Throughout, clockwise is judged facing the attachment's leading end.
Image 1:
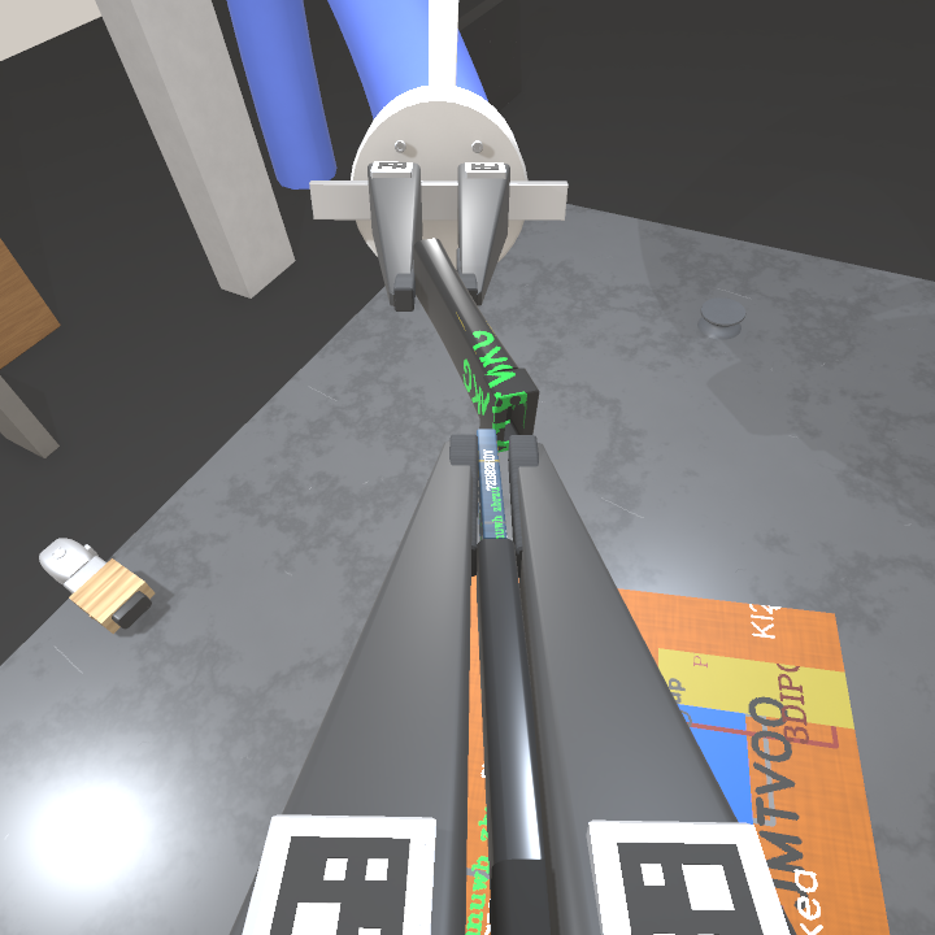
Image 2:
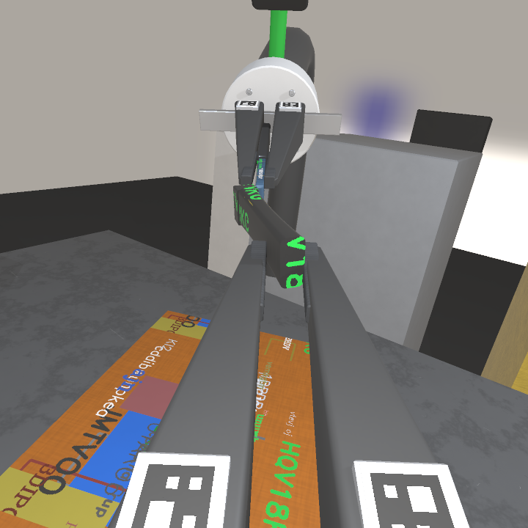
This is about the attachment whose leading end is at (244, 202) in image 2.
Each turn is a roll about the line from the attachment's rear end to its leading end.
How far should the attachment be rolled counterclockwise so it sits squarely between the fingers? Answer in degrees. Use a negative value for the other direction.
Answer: 2

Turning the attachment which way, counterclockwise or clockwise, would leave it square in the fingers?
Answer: Counterclockwise
